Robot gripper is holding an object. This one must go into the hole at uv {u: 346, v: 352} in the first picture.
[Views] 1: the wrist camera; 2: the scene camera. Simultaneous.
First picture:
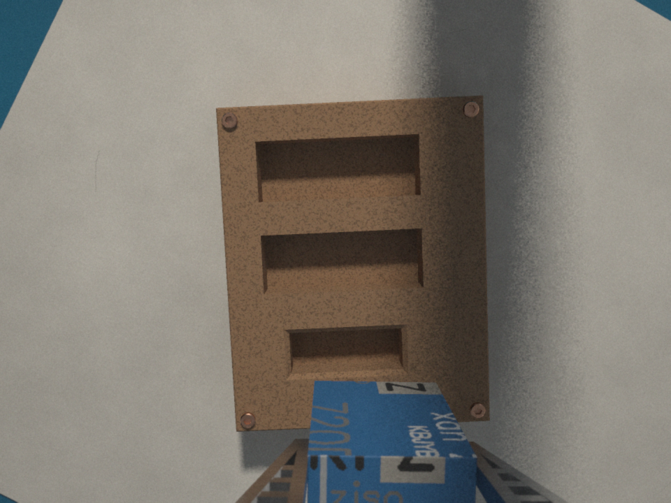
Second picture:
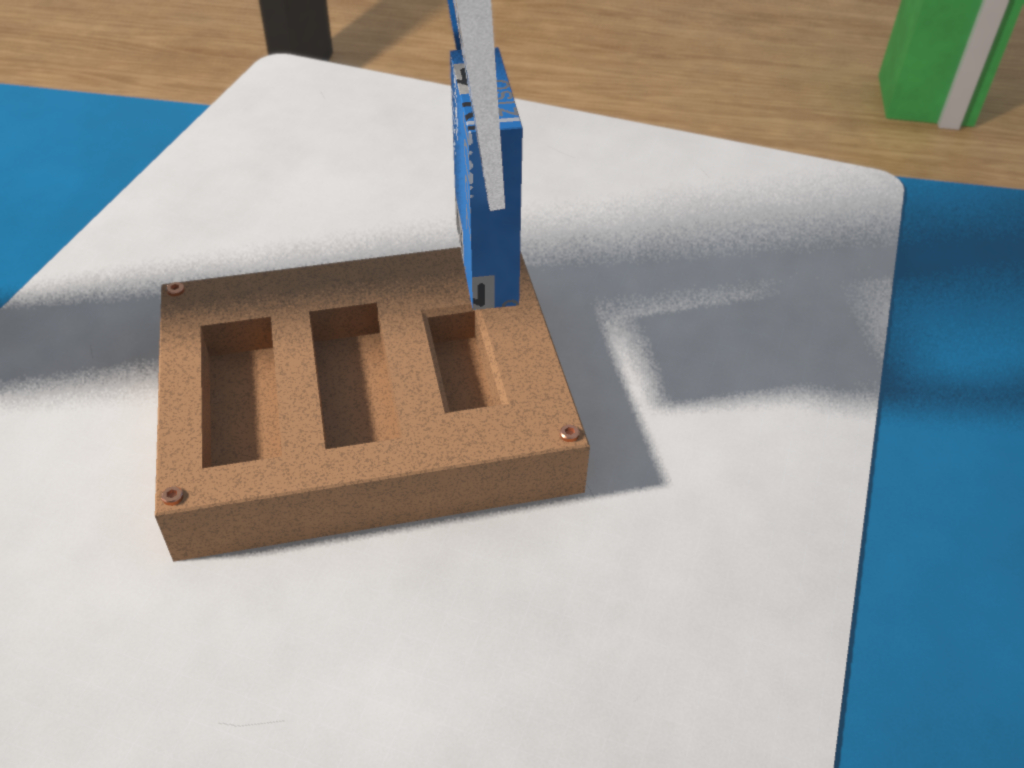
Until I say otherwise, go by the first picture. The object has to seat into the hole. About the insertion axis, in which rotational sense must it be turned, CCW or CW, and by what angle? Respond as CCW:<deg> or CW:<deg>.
CCW:3

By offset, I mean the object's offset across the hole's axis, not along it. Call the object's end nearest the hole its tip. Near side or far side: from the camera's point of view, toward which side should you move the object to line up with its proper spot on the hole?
Near side

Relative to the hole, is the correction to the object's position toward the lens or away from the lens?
Toward the lens

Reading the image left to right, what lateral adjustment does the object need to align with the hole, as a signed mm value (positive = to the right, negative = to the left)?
-8 mm

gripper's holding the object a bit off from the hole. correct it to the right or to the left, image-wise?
to the left

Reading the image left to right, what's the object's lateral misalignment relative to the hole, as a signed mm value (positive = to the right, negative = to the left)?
+8 mm
